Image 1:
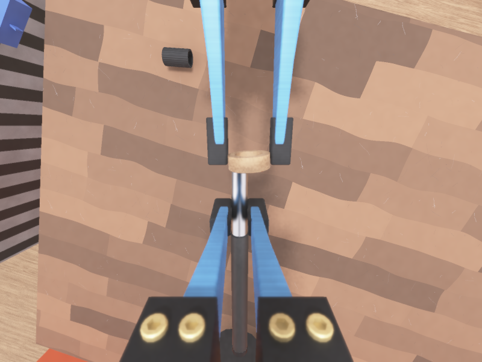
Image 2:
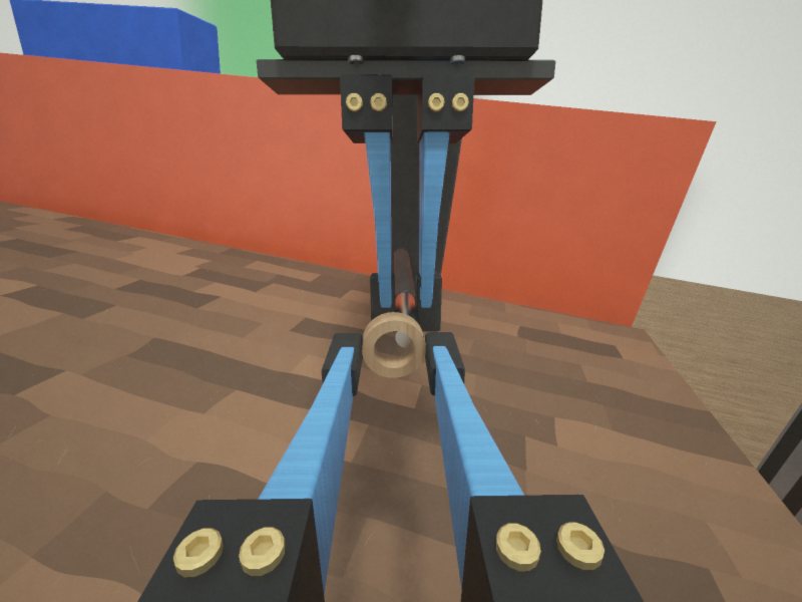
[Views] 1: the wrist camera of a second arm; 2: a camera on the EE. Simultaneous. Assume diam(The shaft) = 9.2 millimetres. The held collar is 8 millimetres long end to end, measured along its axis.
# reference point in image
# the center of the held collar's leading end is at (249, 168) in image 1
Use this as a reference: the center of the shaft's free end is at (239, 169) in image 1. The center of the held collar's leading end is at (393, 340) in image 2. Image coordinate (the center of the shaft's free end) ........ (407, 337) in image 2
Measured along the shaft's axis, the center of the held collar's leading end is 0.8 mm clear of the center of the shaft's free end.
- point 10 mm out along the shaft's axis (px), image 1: (239, 151)
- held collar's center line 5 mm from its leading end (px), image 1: (248, 158)
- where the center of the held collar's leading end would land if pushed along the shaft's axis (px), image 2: (393, 339)
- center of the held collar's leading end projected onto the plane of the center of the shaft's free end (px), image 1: (249, 169)
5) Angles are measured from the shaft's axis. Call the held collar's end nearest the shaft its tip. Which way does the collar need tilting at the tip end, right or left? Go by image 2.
Right
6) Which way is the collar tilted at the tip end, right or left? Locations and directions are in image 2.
Left
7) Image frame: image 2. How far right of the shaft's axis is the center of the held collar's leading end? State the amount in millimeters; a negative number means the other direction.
-5.4
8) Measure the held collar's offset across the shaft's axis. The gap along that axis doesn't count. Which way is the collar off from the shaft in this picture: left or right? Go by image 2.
left
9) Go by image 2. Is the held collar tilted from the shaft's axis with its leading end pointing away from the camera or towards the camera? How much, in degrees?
0 degrees
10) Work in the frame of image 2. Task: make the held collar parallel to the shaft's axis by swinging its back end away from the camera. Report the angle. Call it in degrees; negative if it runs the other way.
0
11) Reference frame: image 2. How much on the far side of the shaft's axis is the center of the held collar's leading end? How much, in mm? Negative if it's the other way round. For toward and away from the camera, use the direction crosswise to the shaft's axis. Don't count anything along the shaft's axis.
0.5
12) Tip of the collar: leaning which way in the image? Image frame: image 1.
Right
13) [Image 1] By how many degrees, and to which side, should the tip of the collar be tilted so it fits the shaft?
4° to the left
